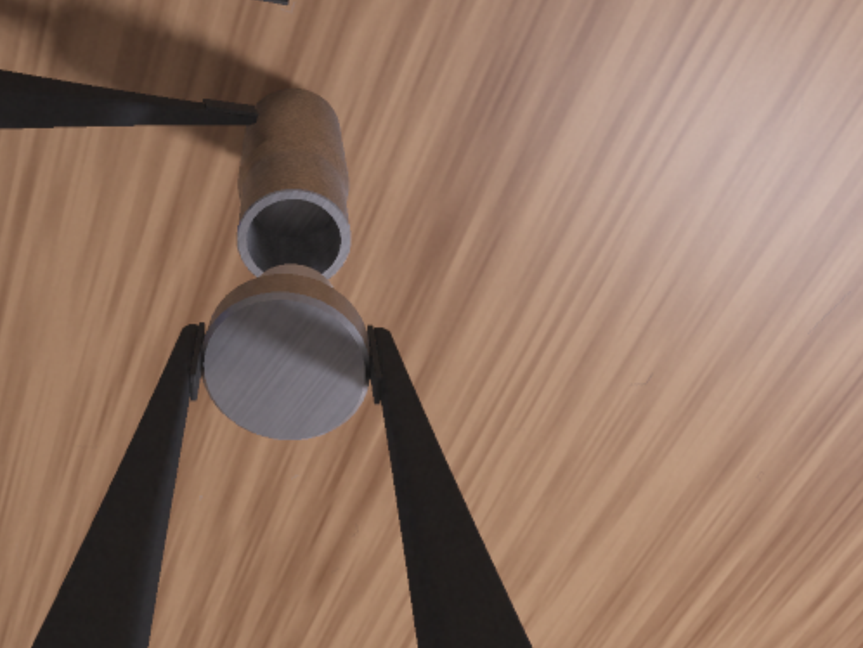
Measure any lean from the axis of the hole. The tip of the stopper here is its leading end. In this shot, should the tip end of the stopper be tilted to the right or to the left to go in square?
It should be tilted to the left.
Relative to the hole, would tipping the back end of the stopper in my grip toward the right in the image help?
Yes
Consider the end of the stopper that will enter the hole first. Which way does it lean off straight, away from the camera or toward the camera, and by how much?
Away from the camera, 4.5°
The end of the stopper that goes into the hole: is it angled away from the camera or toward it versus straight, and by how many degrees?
Away from the camera, 4.5°
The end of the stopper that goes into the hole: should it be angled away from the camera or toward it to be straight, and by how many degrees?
Toward the camera, 4.5°
